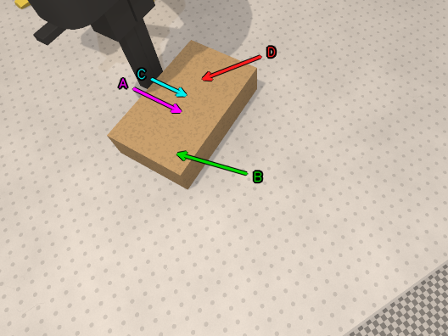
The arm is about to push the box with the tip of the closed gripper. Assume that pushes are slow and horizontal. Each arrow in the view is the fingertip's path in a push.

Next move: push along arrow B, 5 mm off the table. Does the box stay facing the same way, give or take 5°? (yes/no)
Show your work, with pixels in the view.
The push goes from [246, 173] to [178, 154].
In the view, it goes mostly left.
The center of mass is at [189, 109]. Projected to the push's height, it's at [191, 116].
The push's line passes below the center of mass.
Pushing left, below the center of mass, turns it clockwise.
Answer: no
